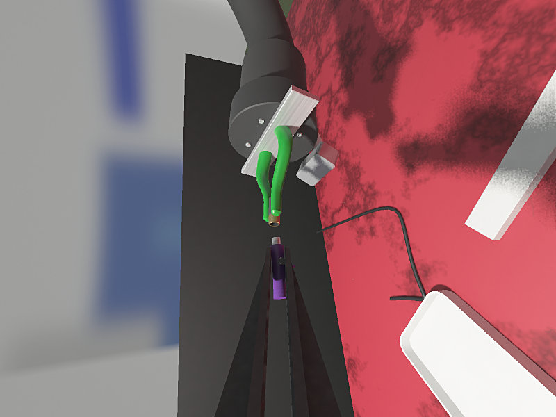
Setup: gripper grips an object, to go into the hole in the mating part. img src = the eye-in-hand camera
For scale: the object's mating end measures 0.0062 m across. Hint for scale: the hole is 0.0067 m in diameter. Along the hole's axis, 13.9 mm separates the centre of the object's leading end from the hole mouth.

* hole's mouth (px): x=274, y=224
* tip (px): x=276, y=238
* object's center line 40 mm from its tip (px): x=280, y=293
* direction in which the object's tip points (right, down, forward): [-0.08, -0.90, 0.44]
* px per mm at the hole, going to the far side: 0.5
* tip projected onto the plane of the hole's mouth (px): x=276, y=221
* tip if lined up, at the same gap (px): x=274, y=240

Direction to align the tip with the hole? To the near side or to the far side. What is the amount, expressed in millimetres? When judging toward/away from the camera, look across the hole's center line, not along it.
far side, 6.5 mm

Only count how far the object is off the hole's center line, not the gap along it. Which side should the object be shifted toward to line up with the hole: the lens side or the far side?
the far side

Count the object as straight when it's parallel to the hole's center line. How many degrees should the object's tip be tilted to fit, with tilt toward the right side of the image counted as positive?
5°

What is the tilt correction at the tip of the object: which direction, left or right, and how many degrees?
Right, 5°
